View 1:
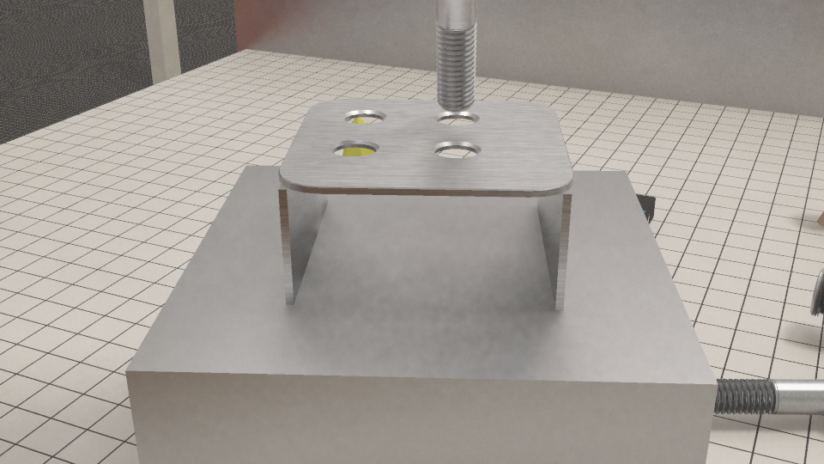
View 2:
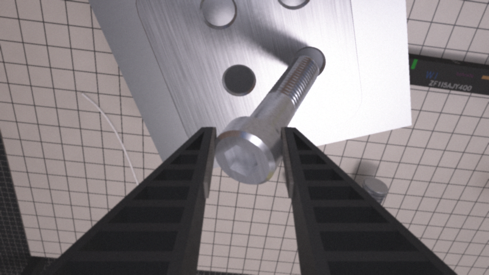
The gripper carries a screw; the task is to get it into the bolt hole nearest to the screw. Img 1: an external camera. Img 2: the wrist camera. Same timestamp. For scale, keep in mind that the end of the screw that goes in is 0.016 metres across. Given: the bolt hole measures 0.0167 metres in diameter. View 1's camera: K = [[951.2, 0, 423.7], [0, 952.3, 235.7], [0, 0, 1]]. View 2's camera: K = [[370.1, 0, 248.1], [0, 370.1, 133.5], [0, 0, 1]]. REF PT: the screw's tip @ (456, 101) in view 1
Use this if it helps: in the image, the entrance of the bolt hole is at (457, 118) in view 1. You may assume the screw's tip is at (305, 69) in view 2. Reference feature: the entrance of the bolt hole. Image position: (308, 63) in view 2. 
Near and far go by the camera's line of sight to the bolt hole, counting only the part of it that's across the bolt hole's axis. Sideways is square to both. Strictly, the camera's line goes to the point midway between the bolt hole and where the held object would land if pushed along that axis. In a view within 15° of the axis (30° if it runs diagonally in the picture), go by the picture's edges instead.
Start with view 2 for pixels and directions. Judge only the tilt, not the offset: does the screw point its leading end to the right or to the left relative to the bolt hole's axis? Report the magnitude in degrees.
right, 24°
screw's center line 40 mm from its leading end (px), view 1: (456, 21)
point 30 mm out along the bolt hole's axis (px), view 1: (458, 47)
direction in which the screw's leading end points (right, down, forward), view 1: [0.02, 0.66, 0.75]
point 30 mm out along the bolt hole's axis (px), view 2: (317, 85)
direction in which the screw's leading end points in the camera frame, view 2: [0.40, -0.54, 0.74]
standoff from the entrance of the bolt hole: 8.3 mm
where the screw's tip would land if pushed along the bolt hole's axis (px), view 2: (303, 63)
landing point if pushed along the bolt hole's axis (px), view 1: (455, 120)
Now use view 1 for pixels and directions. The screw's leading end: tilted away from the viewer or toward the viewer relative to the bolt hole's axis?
away
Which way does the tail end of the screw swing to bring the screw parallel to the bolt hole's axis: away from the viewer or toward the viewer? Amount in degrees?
away, 24°
